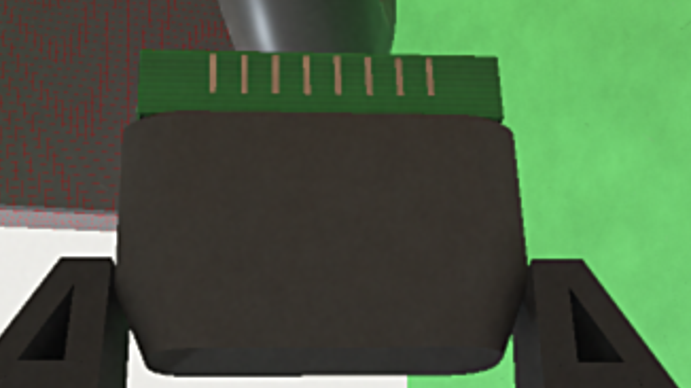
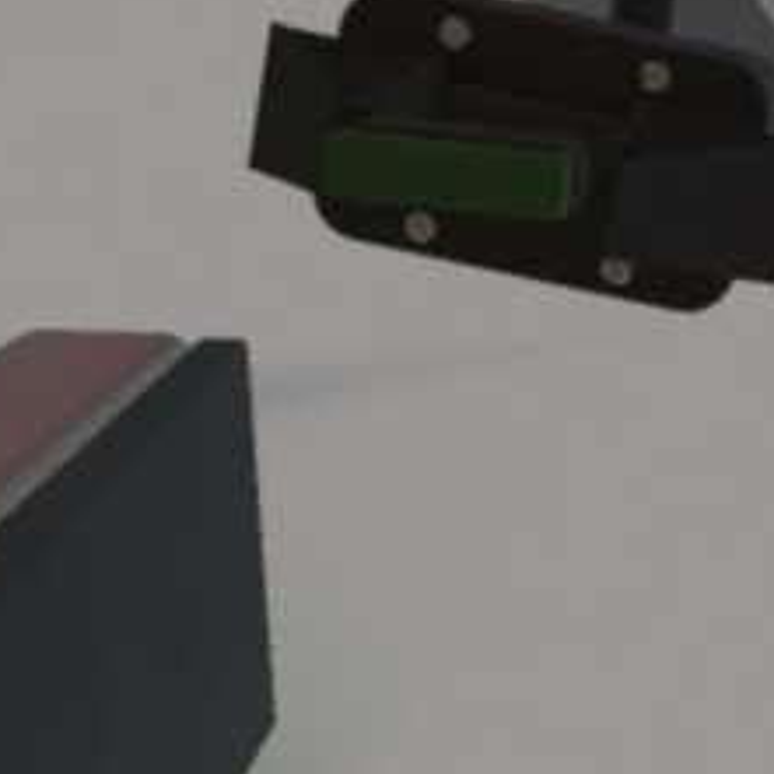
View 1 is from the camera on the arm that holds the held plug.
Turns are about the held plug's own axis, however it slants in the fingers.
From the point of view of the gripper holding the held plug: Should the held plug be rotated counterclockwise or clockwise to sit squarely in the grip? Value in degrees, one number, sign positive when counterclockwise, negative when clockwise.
6

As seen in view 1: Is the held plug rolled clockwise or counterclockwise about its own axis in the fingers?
clockwise

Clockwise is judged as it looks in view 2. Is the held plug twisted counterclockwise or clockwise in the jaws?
counterclockwise

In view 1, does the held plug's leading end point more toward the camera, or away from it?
away

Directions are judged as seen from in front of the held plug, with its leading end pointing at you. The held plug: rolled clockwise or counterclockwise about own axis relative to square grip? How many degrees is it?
6 degrees counterclockwise
